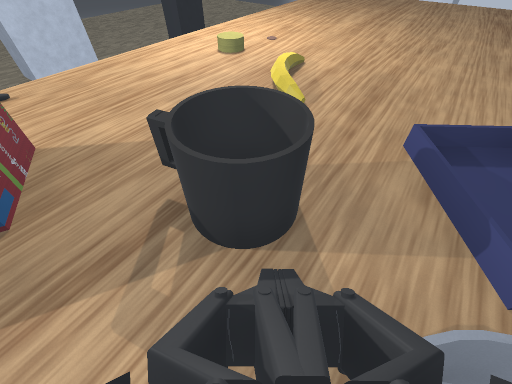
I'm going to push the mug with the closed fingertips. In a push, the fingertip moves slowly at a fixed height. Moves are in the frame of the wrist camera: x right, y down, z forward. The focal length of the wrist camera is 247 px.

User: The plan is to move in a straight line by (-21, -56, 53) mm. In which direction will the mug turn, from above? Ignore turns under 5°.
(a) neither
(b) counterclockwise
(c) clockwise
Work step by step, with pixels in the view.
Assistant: The push goes from (277, 292) to (239, 177).
In the view, it goes mostly up.
The center of mass is at (236, 171). Projected to the push's height, it's at (235, 163).
The push's line passes through the center of mass.
Pushing up, through the center of mass, slides it with almost no turn.
Answer: a
